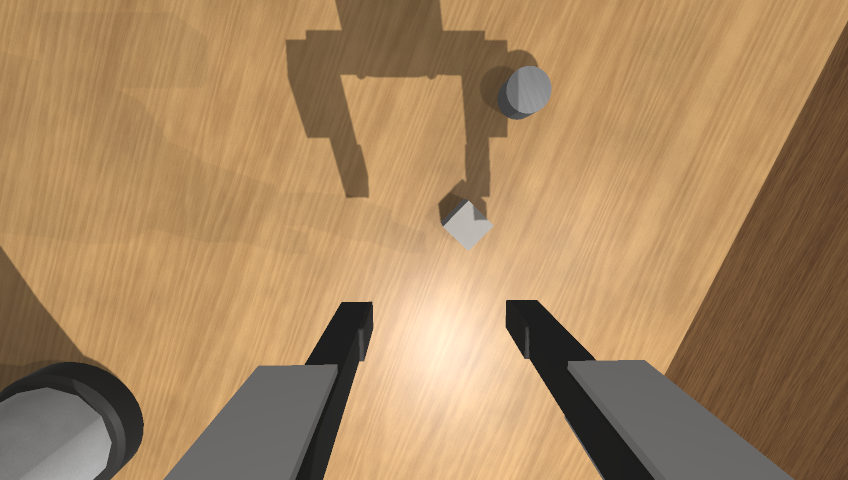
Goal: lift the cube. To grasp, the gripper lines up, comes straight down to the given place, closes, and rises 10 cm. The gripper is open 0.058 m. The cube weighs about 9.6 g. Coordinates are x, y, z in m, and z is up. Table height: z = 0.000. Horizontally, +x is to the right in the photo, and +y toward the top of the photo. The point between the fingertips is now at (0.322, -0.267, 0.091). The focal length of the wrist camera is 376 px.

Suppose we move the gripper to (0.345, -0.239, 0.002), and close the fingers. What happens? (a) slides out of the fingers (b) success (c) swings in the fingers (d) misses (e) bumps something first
b
